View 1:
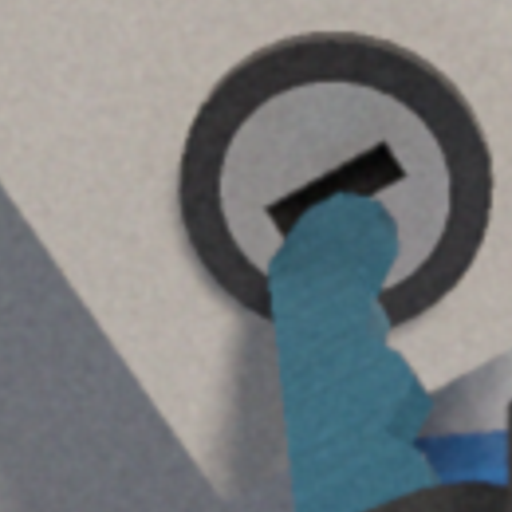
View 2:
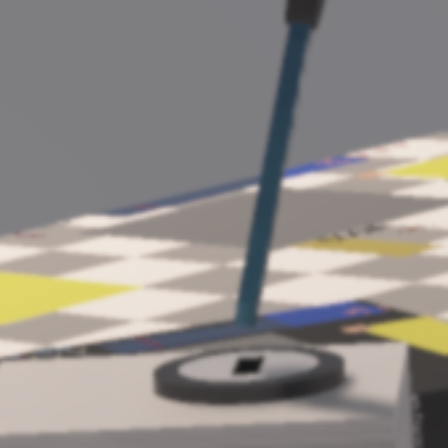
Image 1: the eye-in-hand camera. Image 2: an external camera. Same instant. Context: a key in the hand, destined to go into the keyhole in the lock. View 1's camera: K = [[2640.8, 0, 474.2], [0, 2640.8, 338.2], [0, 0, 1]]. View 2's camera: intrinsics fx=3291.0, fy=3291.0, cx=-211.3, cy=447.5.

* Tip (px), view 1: (331, 215)
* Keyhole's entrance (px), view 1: (335, 191)
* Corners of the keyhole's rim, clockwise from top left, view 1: (262, 207), (384, 138), (408, 176), (286, 244)
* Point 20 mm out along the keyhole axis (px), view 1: (310, 317)
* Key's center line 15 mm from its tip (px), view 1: (352, 358)
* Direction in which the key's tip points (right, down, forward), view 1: [-0.12, -0.57, 0.82]
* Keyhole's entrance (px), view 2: (248, 366)
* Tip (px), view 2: (244, 323)
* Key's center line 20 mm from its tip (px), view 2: (281, 130)
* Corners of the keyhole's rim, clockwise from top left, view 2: (238, 357), (265, 356), (258, 374), (230, 376)
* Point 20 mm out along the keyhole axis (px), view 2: (235, 171)
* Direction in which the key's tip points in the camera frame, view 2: [-0.15, 0.96, 0.25]
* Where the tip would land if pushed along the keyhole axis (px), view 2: (247, 366)
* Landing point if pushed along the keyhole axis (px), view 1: (336, 190)

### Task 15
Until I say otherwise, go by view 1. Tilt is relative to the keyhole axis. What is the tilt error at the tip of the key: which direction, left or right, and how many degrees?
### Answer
Left, 10.2°
